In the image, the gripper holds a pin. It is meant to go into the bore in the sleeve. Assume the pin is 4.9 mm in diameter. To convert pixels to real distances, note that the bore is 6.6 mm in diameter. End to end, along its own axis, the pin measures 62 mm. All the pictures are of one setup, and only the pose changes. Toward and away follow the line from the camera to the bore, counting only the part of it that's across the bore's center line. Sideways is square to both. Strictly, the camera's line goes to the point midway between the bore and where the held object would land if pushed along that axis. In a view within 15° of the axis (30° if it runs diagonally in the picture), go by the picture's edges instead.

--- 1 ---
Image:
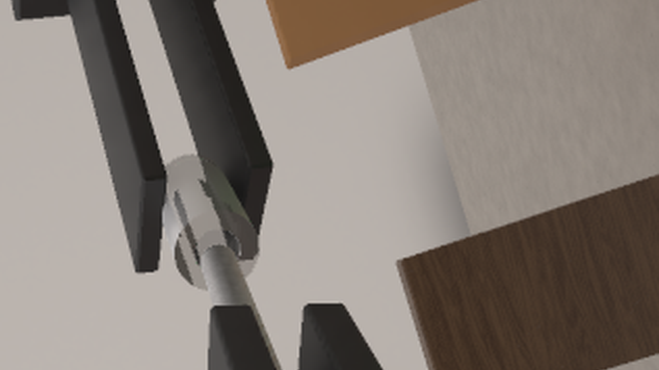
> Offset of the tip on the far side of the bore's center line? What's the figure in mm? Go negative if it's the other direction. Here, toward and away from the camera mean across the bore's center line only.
-3
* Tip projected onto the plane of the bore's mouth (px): [206, 233]
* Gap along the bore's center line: 11 mm

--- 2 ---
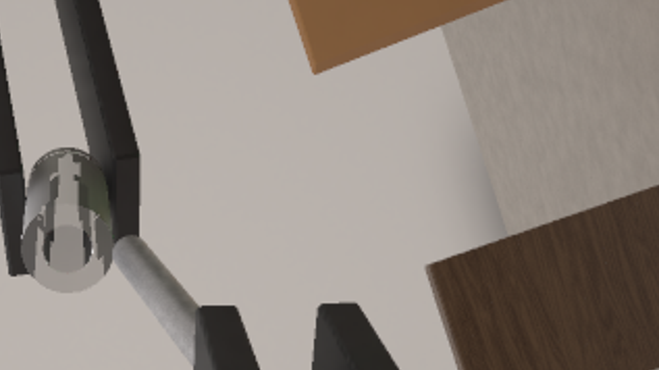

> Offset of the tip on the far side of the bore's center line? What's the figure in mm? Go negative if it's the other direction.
1
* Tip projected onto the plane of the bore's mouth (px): [128, 249]
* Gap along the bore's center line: 1 mm

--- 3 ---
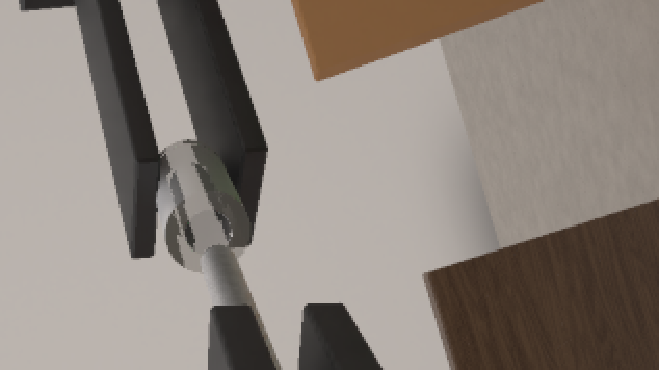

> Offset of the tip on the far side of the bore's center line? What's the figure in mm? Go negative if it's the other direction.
0
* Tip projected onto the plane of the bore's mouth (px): [207, 232]
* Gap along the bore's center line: 12 mm

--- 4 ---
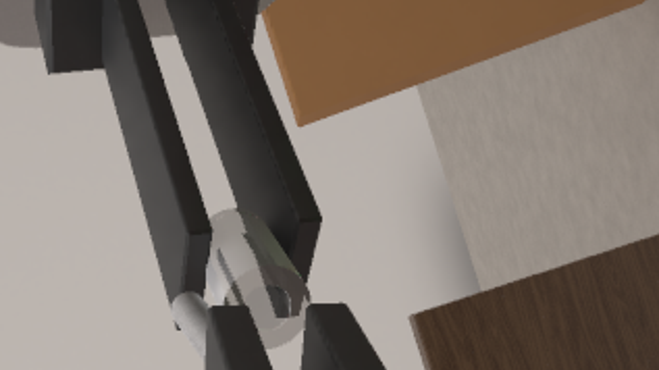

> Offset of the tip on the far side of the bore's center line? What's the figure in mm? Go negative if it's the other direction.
-5
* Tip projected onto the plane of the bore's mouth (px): [186, 305]
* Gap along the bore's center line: 1 mm

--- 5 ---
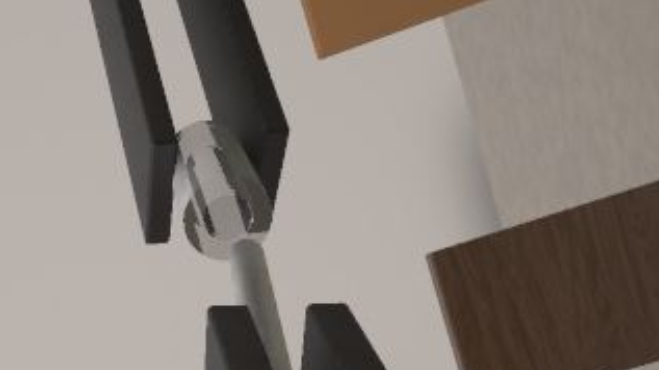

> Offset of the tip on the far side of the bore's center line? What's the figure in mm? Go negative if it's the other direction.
3
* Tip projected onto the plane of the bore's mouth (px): [238, 237]
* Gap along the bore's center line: 7 mm

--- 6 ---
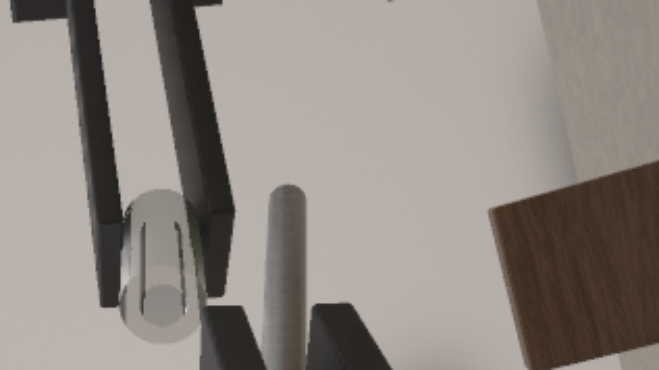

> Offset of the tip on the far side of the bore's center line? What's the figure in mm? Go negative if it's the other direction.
-14
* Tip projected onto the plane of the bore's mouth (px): [284, 191]
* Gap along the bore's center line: 3 mm
